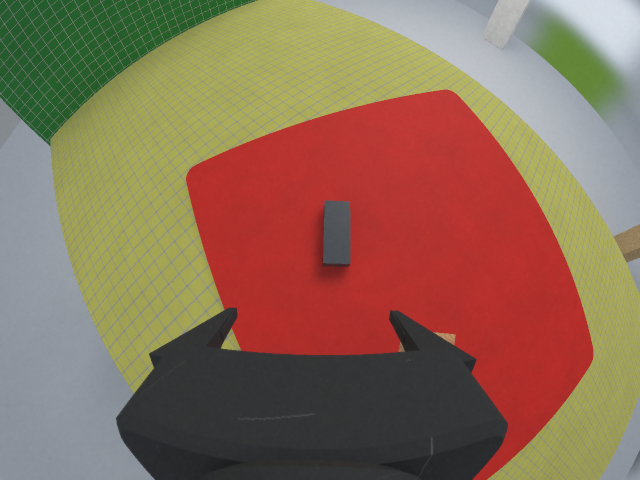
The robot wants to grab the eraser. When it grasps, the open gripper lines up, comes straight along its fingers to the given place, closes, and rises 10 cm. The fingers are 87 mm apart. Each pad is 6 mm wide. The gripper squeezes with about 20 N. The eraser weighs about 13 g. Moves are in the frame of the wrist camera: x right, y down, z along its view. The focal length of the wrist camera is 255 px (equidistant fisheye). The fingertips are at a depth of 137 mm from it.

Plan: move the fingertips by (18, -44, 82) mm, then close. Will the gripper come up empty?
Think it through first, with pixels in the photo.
Open fingertips: (286, 236) and (385, 238)
Their height above the table: 7 mm
Way in: clear.
The fingers overlap it by 8 mm from their tips.
Width at the pads: 22 mm
Once gripped, the pads press on it head-on.
Weight: about 13 g
Center of mass: (336, 233)
The pads can hold that.
Answer: No

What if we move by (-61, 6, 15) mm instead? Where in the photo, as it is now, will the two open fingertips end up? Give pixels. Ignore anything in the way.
(164, 306) and (285, 317)

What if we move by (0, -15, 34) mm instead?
(251, 277) and (377, 280)
